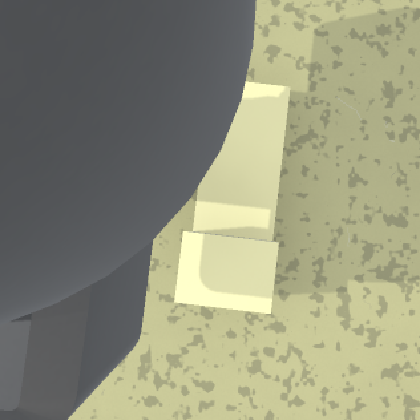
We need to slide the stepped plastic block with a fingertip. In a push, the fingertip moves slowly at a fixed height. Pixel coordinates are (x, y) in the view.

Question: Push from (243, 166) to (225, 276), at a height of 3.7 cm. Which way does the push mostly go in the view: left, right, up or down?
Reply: down

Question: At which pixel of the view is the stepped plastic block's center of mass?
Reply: (234, 216)

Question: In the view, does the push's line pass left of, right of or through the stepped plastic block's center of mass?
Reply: Through it

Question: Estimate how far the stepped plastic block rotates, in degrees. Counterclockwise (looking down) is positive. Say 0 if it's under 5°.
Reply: 0
